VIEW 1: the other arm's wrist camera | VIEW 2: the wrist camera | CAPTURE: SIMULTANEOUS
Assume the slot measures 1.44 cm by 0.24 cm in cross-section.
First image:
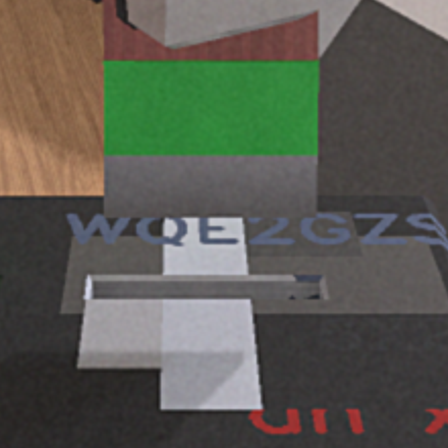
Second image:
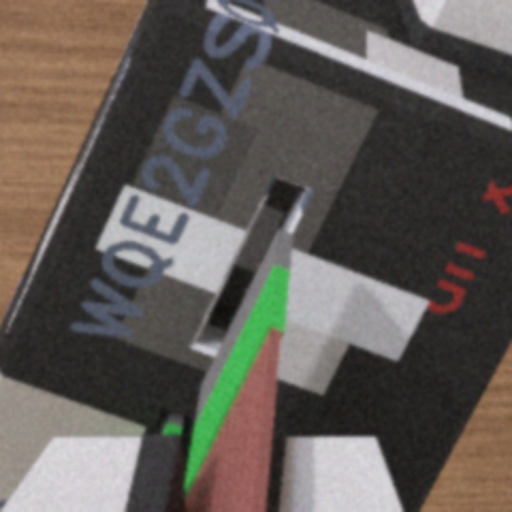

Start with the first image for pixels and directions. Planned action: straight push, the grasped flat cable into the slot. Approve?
Yes. It's lined up and straight, so slide it straight in.

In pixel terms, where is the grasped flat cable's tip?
(210, 214)

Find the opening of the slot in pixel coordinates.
(206, 286)

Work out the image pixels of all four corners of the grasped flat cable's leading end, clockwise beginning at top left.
(105, 210), (314, 210), (316, 218), (104, 218)

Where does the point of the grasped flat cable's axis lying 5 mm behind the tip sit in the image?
(210, 137)

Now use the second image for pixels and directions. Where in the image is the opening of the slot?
(251, 269)

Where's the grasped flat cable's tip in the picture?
(247, 310)

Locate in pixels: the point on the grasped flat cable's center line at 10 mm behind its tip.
(233, 415)

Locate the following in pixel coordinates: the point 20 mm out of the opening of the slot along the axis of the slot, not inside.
(224, 483)

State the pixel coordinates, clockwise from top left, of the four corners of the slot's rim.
(276, 179), (308, 191), (226, 357), (195, 345)

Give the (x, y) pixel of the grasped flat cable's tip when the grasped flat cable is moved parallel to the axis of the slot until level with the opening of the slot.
(252, 267)

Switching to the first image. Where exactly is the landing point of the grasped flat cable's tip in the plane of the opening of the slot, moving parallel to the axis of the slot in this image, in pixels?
(209, 286)

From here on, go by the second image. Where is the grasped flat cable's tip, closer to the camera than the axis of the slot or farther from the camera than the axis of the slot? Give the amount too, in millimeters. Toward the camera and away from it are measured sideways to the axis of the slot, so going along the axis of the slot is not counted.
0.2 mm closer
